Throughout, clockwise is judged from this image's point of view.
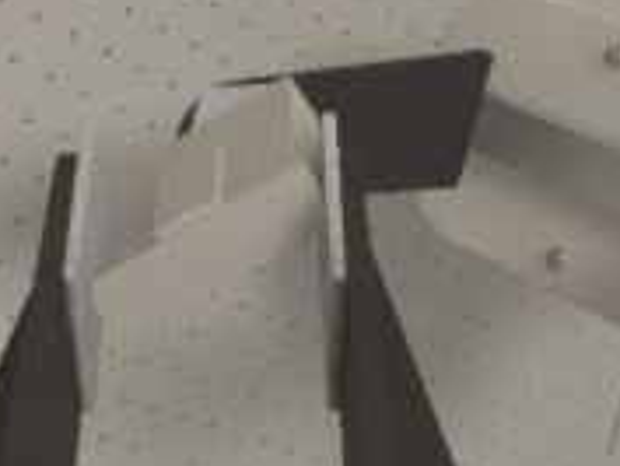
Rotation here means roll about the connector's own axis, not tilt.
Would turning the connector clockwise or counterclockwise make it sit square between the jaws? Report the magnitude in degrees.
Clockwise, 32°
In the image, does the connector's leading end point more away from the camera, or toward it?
Away
